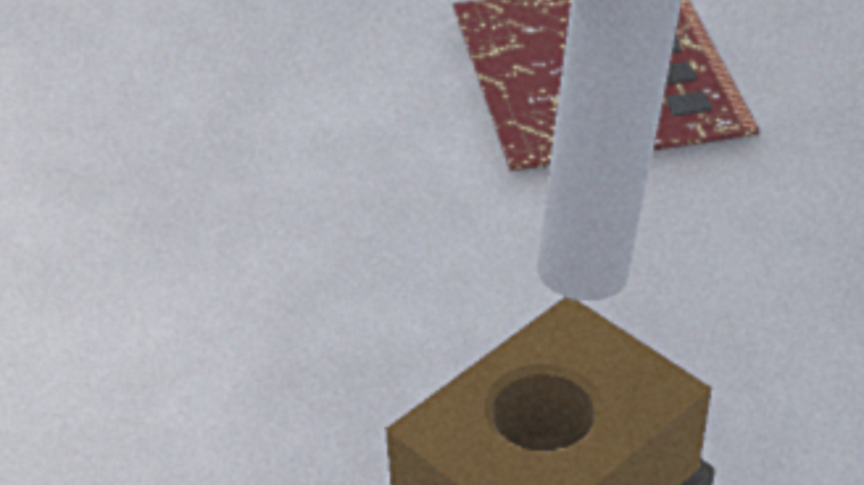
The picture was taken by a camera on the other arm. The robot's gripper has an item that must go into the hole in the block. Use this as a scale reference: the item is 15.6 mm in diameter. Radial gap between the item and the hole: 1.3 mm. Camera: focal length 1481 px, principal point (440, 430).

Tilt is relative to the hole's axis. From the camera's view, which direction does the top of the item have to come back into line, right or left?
Left
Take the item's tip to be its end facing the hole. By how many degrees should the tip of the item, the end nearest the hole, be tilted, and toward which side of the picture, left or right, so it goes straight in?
5° to the right
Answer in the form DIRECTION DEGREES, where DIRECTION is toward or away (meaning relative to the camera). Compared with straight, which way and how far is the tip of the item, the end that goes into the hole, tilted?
toward 4
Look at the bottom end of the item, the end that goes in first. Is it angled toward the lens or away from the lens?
toward
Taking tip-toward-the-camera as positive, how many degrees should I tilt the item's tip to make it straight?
-4 degrees
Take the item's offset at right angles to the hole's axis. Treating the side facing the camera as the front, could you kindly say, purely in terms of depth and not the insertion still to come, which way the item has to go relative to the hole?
Toward the front
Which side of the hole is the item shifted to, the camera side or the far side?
The far side, 11.6 mm.
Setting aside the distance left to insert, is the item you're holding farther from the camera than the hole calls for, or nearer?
Farther
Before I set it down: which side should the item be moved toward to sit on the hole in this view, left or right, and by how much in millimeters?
Left, 5.7 millimeters
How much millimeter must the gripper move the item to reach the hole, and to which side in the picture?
5.7 mm to the left
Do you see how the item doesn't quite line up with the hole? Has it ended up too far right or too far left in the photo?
It's ended up too far right.
